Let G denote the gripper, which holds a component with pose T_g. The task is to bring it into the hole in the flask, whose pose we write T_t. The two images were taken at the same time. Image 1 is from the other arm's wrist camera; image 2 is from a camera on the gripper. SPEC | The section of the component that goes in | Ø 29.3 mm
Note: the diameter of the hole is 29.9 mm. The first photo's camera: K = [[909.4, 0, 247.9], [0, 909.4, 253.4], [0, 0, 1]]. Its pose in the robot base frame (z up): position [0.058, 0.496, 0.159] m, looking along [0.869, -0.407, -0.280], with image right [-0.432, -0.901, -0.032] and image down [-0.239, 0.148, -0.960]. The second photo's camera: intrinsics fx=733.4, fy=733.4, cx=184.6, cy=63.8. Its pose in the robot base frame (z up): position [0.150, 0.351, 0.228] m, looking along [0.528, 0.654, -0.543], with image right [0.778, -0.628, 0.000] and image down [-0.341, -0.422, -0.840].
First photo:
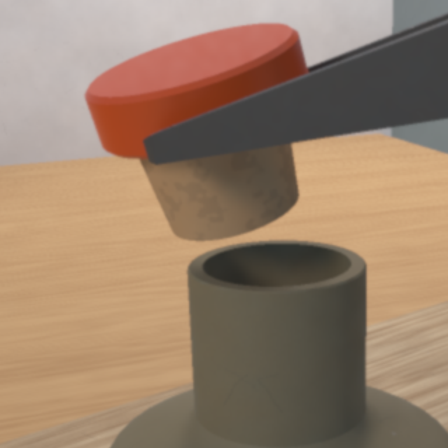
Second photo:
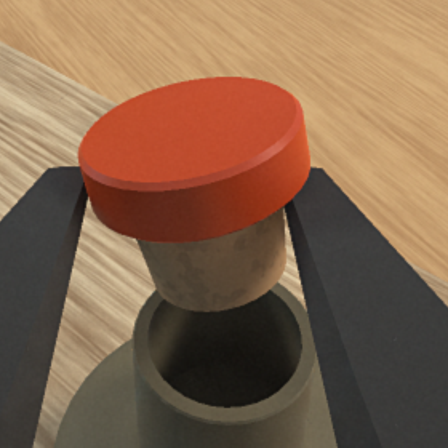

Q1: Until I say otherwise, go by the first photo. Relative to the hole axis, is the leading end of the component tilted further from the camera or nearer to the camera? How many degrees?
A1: further, 9°

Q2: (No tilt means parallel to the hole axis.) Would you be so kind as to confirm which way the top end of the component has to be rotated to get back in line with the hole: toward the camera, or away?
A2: Away

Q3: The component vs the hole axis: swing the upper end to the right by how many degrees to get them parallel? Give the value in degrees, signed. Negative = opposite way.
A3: +13

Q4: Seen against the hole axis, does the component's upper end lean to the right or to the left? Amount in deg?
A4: left, 13°

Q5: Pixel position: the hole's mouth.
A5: x=276, y=263

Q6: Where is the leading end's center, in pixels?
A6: x=234, y=209

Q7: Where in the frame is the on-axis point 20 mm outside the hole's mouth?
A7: x=274, y=164

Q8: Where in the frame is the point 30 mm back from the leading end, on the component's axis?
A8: x=191, y=64

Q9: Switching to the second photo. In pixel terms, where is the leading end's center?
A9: x=219, y=264

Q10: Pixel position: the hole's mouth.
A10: x=224, y=335

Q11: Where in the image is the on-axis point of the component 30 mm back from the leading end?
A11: x=189, y=129

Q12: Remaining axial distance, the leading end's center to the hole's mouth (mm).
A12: 11.1 mm

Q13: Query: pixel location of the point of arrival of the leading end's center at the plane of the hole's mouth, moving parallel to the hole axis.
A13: x=218, y=302

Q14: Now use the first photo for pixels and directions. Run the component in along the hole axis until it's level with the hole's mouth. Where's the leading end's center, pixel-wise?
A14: x=236, y=263

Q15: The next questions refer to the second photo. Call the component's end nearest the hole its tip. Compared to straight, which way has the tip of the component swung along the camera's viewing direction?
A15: Toward the camera

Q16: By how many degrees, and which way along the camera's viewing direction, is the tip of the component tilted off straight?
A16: 10° toward the camera
